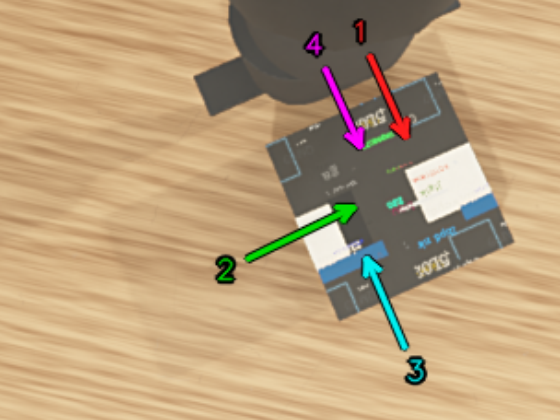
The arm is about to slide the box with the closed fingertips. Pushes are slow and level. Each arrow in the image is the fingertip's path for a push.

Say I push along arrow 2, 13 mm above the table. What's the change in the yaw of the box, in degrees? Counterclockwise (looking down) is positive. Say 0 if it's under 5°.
0
